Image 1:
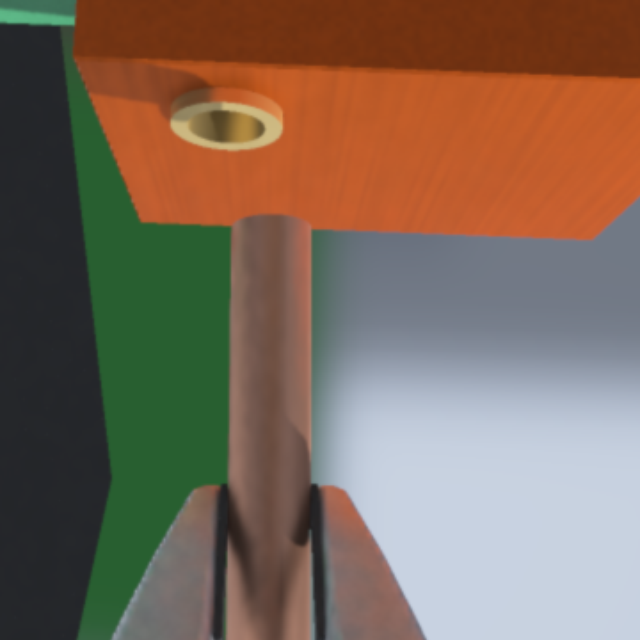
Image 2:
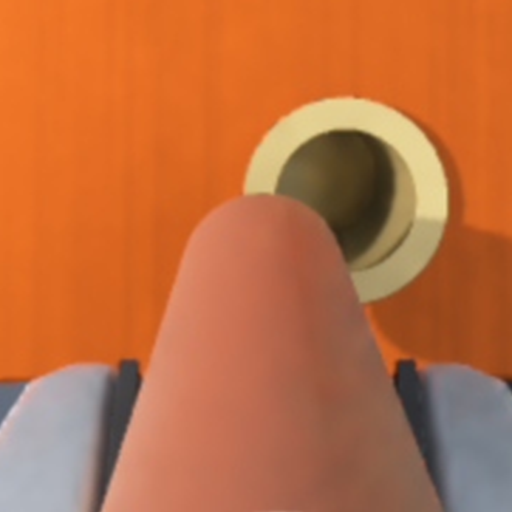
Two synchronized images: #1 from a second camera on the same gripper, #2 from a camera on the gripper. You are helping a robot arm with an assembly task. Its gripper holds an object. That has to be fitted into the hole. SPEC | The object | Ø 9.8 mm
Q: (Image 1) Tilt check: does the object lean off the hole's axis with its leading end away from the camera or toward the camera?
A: away
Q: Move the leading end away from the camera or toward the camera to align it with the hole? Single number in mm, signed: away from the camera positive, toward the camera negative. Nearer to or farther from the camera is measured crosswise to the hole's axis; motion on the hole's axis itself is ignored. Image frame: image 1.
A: 3.5
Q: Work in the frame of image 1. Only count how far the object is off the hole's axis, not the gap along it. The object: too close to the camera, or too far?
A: Too close
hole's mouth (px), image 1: (226, 127)
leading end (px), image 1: (271, 228)
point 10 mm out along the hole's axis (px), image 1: (222, 204)
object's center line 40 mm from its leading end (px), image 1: (268, 557)
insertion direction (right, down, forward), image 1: [0.04, -0.99, 0.09]
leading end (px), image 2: (262, 274)
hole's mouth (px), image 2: (345, 200)
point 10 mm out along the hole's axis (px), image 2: (360, 212)
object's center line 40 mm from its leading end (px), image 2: (268, 459)
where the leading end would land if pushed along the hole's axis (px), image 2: (254, 248)
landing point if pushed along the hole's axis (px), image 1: (276, 118)
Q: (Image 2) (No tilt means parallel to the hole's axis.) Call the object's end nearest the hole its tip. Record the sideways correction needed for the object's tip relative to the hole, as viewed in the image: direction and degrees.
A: Left, 1.9°
